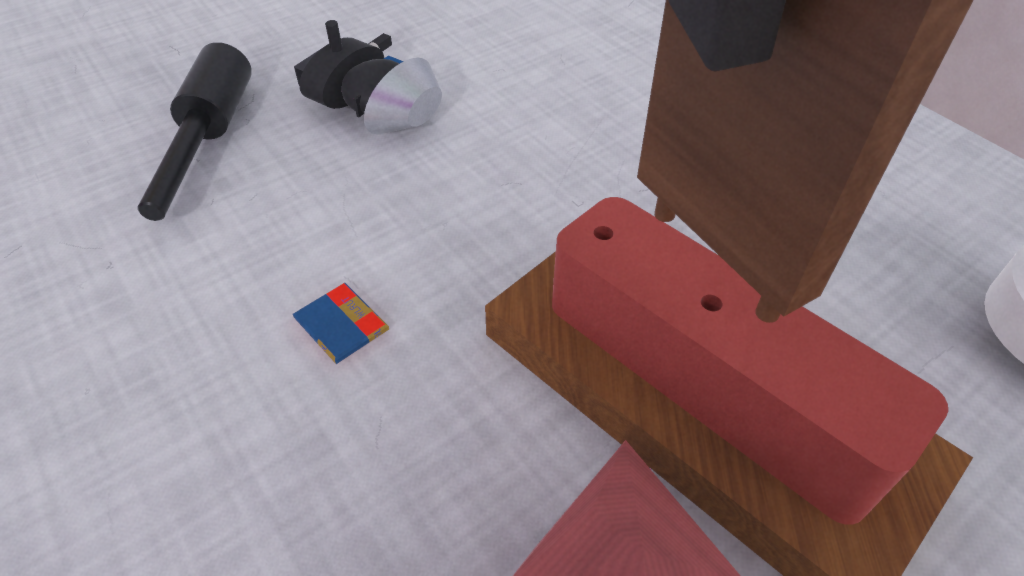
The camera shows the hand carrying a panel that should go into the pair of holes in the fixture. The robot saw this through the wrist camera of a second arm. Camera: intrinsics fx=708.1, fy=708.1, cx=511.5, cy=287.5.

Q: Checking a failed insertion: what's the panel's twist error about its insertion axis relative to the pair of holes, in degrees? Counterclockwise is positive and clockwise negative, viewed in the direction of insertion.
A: -15°
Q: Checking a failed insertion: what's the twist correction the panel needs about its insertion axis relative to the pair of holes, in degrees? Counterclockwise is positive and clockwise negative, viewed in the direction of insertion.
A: 15°
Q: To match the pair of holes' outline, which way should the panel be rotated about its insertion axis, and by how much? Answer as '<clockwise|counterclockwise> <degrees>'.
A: counterclockwise 15
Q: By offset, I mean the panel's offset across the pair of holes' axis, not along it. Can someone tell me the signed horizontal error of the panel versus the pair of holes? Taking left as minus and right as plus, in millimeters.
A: +10.8 mm
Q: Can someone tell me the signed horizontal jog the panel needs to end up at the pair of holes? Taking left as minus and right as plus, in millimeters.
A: -10.8 mm
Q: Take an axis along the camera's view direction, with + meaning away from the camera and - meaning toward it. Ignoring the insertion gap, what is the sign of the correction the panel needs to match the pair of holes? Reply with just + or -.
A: +
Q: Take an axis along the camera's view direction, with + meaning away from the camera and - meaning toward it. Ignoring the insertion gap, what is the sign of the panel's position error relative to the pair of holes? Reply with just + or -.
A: -
